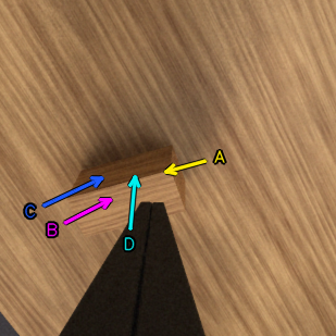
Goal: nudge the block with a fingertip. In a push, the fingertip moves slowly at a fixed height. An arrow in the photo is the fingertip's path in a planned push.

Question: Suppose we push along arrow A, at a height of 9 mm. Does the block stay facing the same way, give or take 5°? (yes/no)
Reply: yes
